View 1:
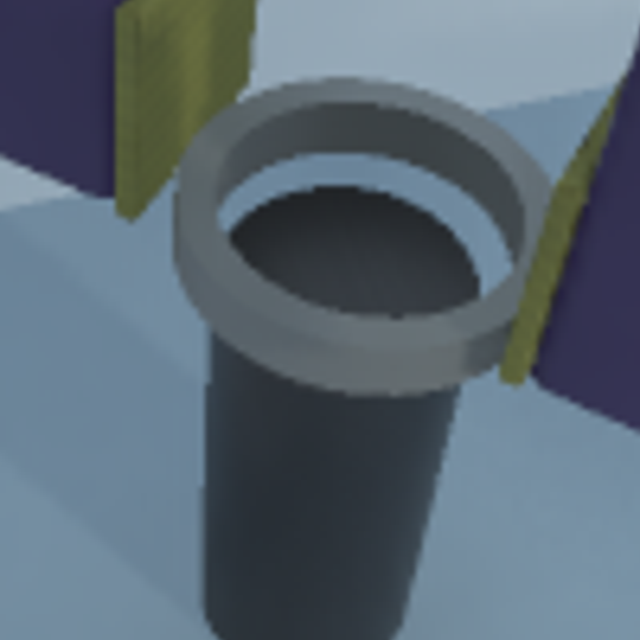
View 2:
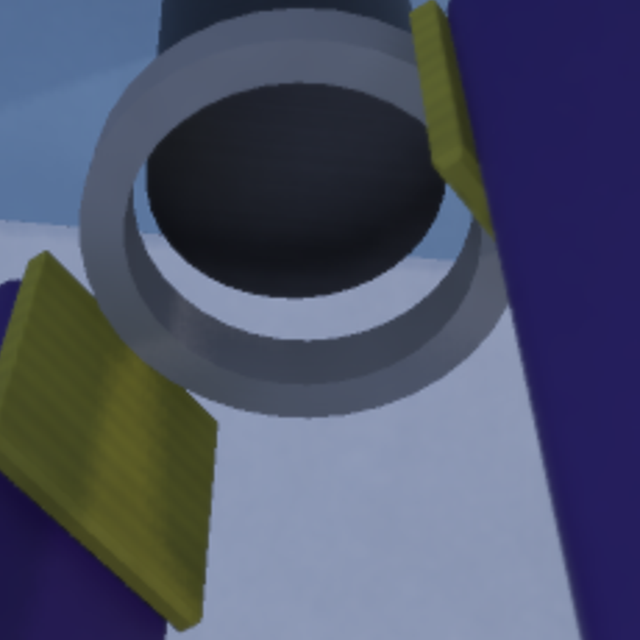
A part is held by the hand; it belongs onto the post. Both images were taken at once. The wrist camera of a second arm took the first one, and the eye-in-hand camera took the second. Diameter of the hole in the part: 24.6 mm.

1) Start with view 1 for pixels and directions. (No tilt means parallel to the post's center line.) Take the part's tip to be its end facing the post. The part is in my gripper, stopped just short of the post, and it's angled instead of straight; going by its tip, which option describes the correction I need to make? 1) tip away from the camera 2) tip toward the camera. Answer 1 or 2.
1
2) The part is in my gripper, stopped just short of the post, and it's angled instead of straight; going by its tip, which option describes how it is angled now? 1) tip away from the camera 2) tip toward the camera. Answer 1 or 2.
2
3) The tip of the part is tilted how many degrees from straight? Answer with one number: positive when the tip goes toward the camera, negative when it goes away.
+5°
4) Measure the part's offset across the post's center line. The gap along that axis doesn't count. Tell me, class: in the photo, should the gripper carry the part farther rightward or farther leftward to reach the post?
It should carry it farther leftward.
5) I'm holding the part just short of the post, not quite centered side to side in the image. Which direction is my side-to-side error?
Rightward.
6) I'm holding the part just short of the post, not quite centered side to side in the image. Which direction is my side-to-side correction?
Leftward.
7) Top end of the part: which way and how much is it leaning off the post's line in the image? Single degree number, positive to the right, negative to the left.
2°
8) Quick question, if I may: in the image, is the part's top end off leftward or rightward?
It is off 2° rightward.
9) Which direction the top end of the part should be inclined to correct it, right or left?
It should be inclined to the left.
